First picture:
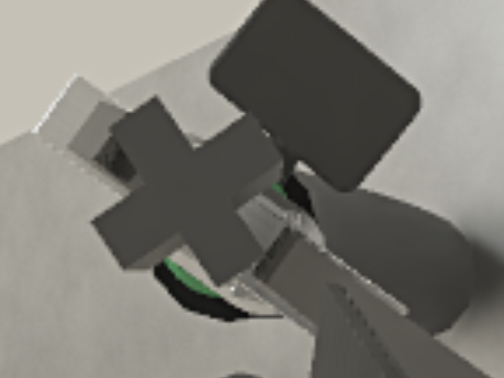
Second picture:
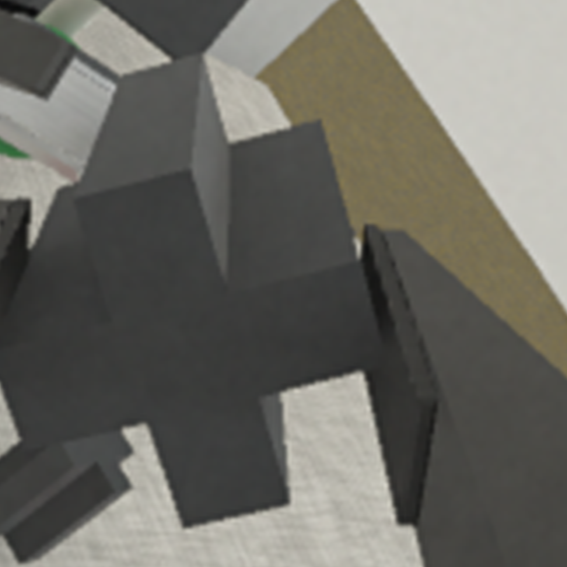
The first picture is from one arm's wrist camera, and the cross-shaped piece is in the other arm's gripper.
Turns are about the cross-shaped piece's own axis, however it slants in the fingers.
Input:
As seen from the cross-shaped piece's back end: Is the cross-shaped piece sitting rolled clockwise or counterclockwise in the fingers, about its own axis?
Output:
counterclockwise
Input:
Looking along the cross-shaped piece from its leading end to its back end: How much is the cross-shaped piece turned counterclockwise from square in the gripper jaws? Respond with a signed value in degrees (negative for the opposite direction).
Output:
-20
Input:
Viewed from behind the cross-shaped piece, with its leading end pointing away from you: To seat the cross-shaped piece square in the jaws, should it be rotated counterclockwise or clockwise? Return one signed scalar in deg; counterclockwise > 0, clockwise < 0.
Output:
-20
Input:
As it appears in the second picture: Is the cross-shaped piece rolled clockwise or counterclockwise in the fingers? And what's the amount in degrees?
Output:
counterclockwise, 20°
